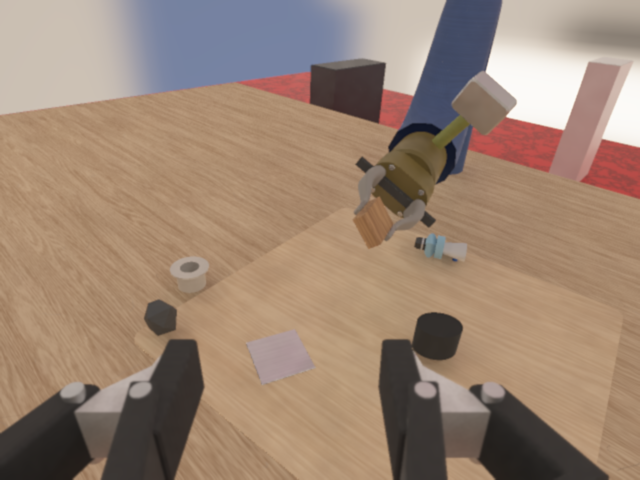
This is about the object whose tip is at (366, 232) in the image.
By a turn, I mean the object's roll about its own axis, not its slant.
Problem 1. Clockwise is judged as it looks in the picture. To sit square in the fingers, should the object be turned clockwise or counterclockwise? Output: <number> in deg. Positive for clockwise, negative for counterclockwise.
-23
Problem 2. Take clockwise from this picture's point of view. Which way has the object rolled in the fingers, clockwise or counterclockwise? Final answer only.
Clockwise
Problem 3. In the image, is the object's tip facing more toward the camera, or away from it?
Toward
